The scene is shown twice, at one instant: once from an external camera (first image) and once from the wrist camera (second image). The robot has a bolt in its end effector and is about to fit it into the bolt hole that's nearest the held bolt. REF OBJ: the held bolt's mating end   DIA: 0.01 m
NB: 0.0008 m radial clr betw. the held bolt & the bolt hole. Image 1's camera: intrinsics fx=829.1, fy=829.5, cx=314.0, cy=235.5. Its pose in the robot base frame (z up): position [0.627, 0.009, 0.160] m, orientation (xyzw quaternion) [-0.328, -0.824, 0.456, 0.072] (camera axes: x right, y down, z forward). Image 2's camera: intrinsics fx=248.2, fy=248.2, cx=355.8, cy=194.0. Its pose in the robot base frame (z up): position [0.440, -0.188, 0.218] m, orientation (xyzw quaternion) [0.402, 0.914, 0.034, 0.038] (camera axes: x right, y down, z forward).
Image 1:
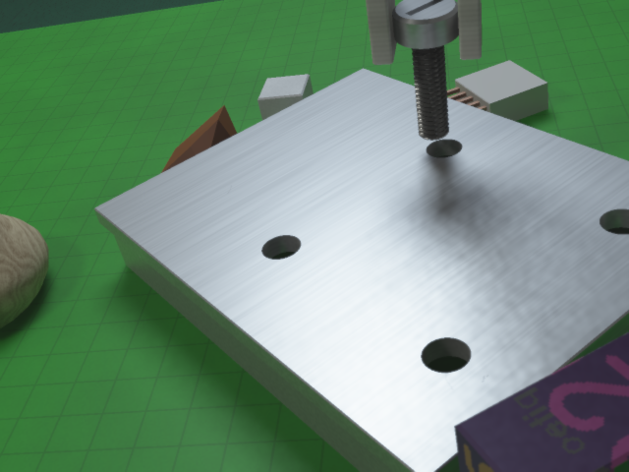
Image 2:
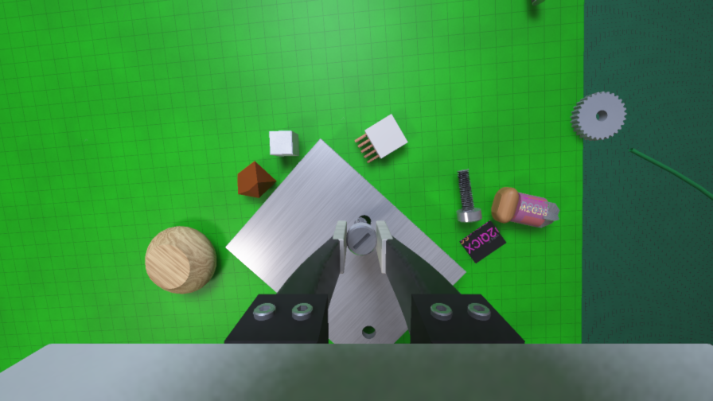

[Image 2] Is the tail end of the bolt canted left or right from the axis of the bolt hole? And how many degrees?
2° right

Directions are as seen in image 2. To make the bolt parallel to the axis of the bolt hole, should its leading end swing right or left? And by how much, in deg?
2° right
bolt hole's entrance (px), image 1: [444, 148]
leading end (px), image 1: [433, 132]
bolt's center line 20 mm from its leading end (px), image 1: [429, 75]
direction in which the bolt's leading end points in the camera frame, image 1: [0.15, 0.77, 0.62]
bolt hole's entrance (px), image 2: [364, 222]
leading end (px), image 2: [360, 223]
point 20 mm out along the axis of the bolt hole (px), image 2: [363, 227]
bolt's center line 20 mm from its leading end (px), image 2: [361, 230]
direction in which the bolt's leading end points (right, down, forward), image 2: [0.00, -0.14, 0.99]
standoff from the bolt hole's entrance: 6.0 mm
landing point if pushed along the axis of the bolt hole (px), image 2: [360, 222]
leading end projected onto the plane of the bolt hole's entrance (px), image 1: [435, 148]

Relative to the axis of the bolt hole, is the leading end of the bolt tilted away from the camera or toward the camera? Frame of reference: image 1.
away

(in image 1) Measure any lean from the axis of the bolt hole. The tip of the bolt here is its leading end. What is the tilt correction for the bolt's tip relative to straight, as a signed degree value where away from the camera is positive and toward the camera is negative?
-3°

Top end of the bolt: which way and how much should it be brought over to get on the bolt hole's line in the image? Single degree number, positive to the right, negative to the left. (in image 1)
-2°

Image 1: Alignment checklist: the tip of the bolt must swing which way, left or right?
right
